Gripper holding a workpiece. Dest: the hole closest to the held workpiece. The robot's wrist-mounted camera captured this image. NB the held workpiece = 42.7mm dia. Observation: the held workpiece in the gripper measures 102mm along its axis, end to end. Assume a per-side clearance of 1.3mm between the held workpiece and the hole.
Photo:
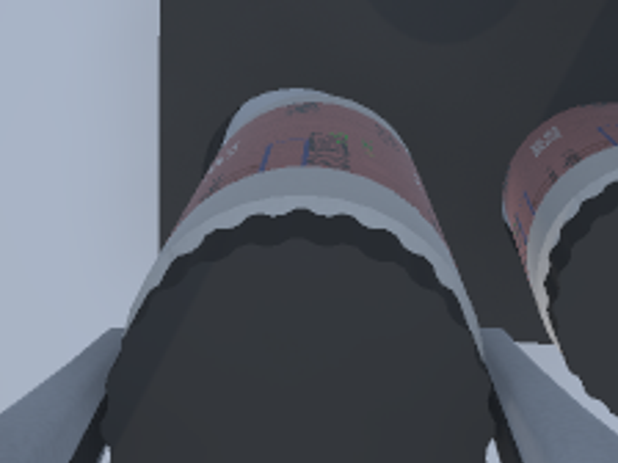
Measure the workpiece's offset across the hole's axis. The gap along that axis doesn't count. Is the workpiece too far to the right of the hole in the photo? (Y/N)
Y

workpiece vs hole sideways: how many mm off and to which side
7.0 mm, right

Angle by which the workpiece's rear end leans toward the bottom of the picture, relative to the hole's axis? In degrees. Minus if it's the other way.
0.1

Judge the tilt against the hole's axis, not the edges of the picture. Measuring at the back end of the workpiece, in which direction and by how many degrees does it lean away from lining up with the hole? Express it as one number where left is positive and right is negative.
-5.3°

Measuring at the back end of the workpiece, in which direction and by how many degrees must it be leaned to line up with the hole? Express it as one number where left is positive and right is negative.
+5.3°

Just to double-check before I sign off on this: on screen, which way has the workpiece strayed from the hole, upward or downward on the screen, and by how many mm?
Upward, 3.9 mm

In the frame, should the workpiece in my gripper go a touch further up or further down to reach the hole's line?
down

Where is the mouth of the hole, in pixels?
(297, 184)

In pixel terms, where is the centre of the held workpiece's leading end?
(314, 195)

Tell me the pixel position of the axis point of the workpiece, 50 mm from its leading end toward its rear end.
(309, 271)

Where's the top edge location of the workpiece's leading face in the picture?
(314, 102)

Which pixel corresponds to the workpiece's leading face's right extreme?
(408, 195)

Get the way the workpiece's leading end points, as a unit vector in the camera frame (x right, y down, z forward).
[0.00, -0.16, 0.99]

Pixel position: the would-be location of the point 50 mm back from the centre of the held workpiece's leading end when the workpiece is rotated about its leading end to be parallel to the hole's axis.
(279, 270)

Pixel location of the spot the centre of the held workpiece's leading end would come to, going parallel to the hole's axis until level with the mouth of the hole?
(327, 168)
